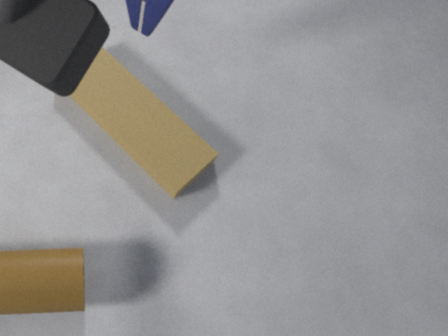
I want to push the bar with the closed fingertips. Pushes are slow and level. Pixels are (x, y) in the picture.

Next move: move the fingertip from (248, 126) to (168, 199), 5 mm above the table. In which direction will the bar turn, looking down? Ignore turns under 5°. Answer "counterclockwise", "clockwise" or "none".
clockwise
